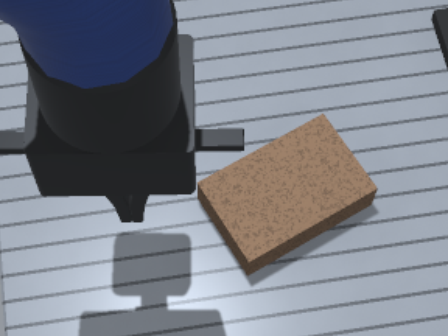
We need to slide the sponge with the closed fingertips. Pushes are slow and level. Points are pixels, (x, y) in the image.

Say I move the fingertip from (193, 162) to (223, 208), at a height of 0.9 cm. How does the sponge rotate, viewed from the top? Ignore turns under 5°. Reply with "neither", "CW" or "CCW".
CCW
